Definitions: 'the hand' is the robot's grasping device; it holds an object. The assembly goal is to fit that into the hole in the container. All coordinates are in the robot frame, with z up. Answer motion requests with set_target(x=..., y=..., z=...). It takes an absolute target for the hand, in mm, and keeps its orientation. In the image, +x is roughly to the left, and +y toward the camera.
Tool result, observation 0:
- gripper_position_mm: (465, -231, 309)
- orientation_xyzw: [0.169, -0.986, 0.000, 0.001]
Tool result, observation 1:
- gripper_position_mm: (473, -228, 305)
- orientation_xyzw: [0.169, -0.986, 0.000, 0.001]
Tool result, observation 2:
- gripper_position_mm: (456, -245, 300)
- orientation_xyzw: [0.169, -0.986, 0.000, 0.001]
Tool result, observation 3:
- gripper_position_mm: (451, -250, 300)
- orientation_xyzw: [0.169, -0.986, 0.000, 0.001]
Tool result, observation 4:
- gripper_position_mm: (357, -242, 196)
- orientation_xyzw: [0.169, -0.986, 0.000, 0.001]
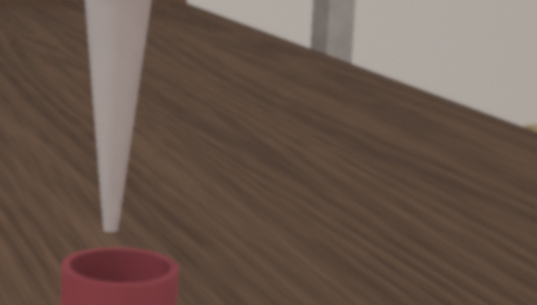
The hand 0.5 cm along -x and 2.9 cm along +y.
set_target(x=352, y=-213, z=196)

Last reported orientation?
[0.169, -0.986, 0.000, 0.001]
